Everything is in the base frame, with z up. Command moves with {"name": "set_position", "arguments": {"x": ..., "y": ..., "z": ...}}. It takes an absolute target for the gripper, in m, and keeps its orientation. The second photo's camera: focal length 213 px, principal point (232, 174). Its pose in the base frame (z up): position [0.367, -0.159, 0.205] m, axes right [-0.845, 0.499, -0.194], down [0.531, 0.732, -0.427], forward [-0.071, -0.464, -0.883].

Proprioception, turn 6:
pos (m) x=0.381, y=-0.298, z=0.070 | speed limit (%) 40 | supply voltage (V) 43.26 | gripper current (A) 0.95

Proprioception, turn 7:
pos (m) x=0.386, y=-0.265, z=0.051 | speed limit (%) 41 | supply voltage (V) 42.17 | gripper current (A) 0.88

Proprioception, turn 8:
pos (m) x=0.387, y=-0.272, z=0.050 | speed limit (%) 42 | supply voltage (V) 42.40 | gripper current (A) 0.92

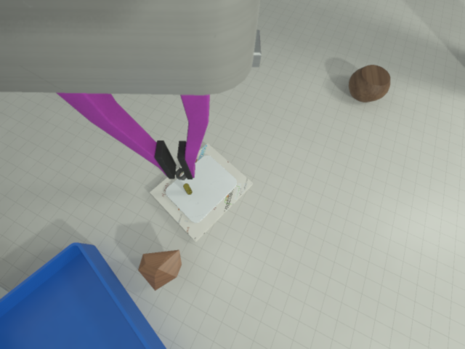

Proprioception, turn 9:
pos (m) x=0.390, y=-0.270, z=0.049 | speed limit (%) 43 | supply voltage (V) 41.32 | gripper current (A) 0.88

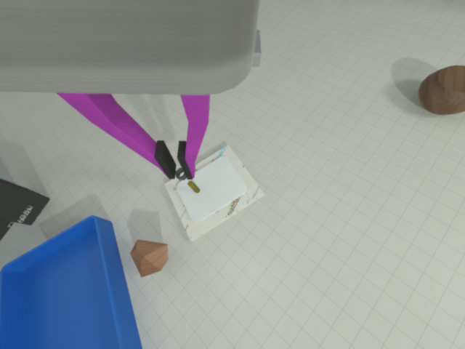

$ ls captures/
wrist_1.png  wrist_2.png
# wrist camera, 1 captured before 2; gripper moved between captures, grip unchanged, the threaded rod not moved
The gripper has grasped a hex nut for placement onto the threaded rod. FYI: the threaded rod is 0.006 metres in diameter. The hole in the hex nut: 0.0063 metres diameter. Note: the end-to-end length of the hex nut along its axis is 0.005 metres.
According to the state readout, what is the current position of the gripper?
x=0.390, y=-0.270, z=0.049
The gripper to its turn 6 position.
{"name": "set_position", "arguments": {"x": 0.381, "y": -0.298, "z": 0.070}}
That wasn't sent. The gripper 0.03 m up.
{"name": "set_position", "arguments": {"x": 0.390, "y": -0.270, "z": 0.079}}
